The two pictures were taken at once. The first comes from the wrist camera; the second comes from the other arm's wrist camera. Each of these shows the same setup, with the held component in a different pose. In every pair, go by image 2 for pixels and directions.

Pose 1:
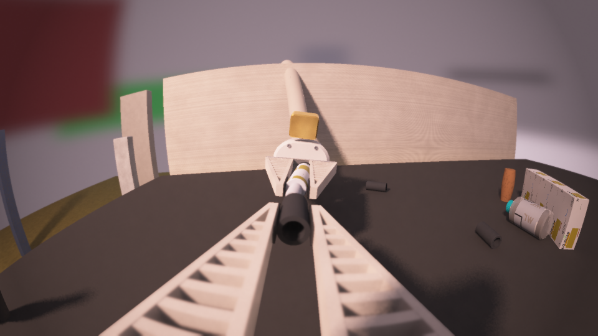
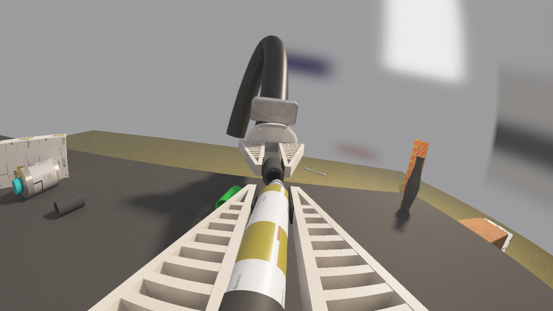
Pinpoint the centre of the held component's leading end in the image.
(273, 177)
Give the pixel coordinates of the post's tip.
(276, 185)

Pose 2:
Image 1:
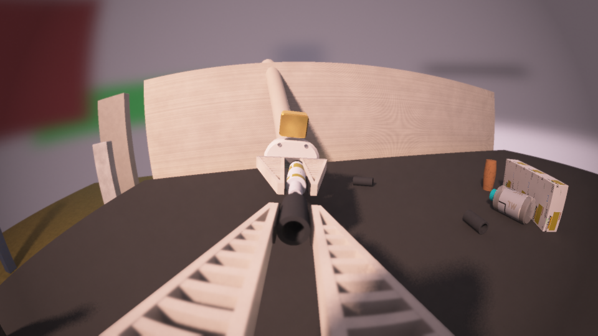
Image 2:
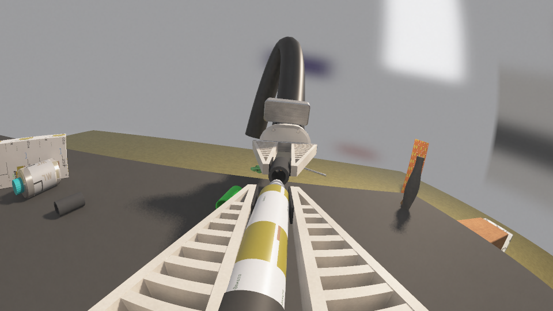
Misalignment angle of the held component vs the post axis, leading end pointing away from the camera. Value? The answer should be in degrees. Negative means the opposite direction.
0
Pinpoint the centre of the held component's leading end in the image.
(278, 176)
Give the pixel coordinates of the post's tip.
(276, 185)

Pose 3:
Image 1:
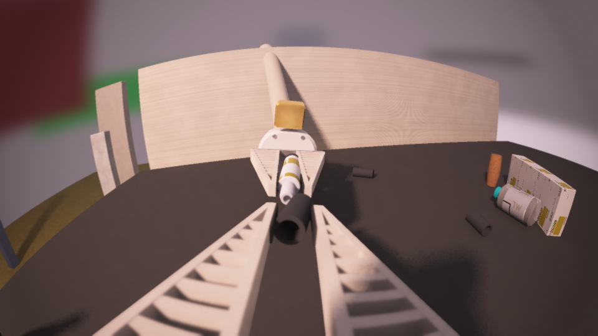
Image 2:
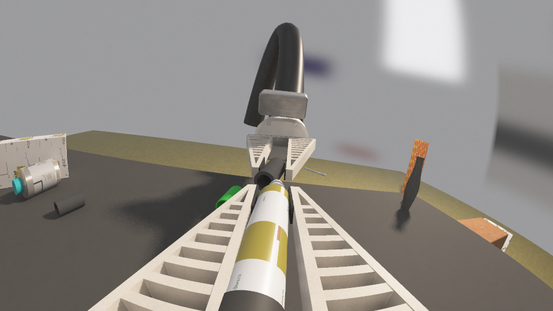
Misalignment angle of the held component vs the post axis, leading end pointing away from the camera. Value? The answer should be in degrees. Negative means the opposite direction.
7
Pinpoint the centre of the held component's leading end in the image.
(264, 182)
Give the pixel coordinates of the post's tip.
(276, 185)
